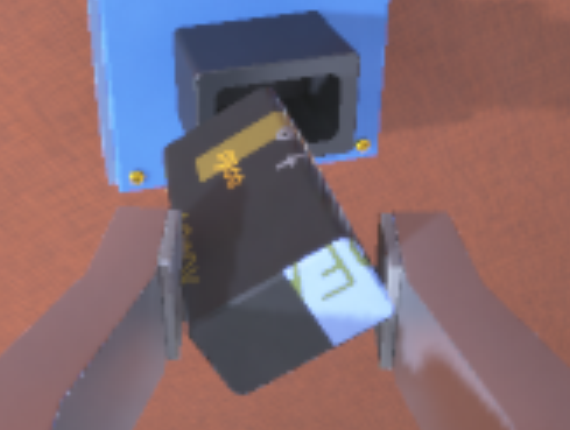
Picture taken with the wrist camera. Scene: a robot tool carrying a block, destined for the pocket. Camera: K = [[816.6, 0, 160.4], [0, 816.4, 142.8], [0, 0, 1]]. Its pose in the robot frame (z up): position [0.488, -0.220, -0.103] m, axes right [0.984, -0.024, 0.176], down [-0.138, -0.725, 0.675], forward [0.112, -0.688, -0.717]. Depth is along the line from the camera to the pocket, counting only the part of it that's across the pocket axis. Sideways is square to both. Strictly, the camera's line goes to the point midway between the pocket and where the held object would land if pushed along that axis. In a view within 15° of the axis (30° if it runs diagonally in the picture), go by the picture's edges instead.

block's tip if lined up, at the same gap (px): (287, 129)
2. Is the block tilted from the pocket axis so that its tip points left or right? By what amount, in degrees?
3° right
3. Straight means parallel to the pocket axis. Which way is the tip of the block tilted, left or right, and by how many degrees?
Right, 3 degrees
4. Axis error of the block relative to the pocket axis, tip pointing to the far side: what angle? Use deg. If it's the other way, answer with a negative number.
8
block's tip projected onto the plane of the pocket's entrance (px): (224, 130)
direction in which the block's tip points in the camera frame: [-0.06, -0.40, 0.91]
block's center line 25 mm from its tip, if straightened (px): (259, 201)
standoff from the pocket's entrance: 7.5 mm
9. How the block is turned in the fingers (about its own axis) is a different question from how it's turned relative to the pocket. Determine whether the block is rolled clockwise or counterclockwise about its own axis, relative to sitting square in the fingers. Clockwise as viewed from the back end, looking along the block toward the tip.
counterclockwise
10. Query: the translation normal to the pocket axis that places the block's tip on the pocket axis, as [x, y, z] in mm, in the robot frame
[13.9, 2.0, -0.5]
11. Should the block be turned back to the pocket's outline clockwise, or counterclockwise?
clockwise
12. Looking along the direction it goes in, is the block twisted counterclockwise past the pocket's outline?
Yes.
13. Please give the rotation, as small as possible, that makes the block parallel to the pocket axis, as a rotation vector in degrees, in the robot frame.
[6, 6, -1]
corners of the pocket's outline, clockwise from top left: (214, 89), (341, 72), (338, 139), (217, 156)
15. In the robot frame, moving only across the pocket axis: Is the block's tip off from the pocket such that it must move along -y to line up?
no
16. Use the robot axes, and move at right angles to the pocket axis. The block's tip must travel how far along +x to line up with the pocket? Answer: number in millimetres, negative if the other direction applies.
13.9
